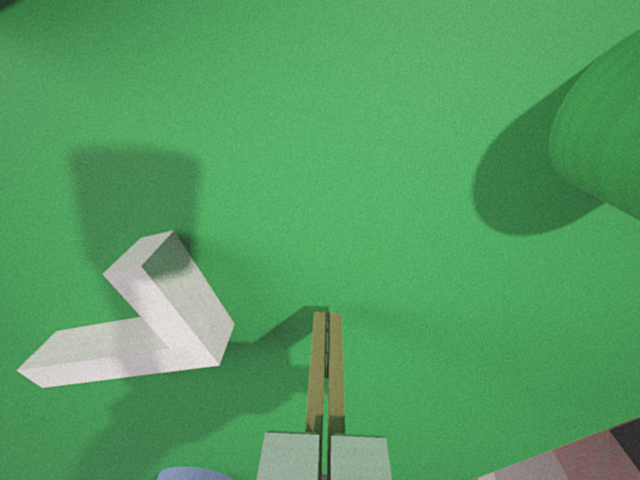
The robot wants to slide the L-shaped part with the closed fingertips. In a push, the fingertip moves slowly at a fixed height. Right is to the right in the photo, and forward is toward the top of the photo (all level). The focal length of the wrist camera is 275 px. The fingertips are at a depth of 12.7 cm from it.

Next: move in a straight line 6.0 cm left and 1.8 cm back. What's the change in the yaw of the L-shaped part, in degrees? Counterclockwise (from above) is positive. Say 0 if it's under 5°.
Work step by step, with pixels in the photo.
The push goes from (327, 319) to (208, 339).
In the photo, it goes mostly left.
The center of mass is at (140, 332). Projected to the push's height, it's at (144, 327).
The push's line passes below the center of mass.
Pushing left, below the center of mass, turns it clockwise.
Answer: -9

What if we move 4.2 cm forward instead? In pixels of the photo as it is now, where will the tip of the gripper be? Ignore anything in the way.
(329, 245)

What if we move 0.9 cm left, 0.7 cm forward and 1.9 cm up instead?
(303, 346)

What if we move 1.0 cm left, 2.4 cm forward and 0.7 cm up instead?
(303, 291)

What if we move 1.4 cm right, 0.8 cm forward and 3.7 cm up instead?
(369, 393)
